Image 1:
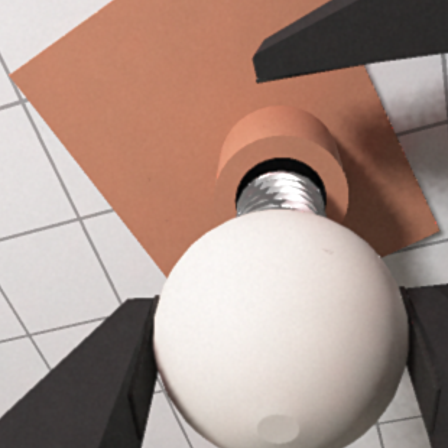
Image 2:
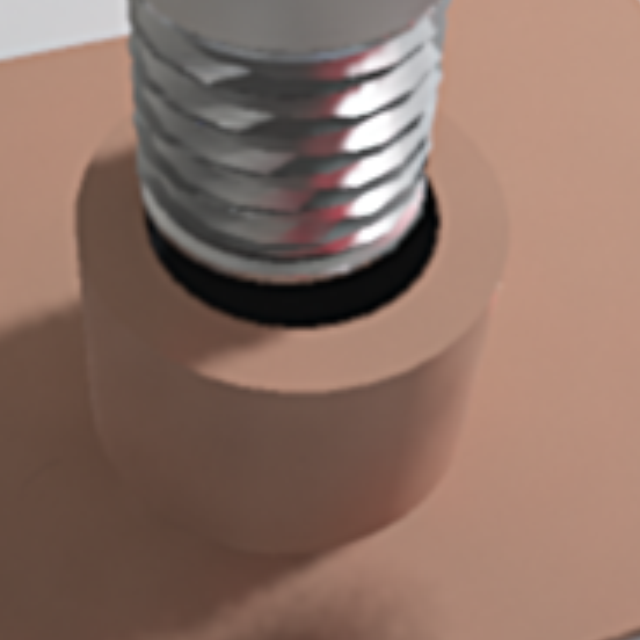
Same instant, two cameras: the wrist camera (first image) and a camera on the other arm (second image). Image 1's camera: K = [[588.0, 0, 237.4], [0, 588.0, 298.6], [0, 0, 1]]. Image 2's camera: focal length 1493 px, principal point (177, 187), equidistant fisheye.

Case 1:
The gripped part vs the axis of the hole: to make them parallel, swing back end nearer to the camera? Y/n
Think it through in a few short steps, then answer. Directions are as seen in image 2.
If it were straight, the gripped part would be seen about 43° from end-on
It's seen about 45° from end-on
Its back end leans 45 - 43 = 2° further from the camera, so its leading end points nearer to the camera
So: Yes
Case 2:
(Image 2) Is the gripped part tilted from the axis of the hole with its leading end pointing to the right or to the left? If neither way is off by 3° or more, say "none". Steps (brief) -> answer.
Leading end at (281, 179)
10 mm back along its center line: (284, 96)
If it were straight, that would be at (286, 98)
The difference has a component of 1.9 px to the left
At about 11.91 px/mm, that's 1.9 / 11.91 = 0.2 mm
Its back end leans asin(0.2 / 10) = 1° that way, so its leading end points to the right
So: none
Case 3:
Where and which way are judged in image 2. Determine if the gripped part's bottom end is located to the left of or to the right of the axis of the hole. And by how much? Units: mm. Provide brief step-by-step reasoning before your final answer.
Leading end at (281, 179), hole at (293, 210)
Gap along the axis ≈ 3.8 mm
Pushed straight in, it lands at (279, 207)
Its miss has a component of 13.5 px to the left
Scale that way ≈ 11.04 px/mm
Offset = 13.5 / 11.04 = 1.2 mm
So: 1.2 mm left
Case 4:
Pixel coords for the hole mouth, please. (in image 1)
(280, 201)
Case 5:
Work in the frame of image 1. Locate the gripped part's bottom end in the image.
(280, 210)
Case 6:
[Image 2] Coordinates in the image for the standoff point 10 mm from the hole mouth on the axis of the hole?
(298, 133)
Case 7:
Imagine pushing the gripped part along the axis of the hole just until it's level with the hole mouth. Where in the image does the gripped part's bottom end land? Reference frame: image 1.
(280, 205)
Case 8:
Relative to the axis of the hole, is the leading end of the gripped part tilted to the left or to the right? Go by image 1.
Right
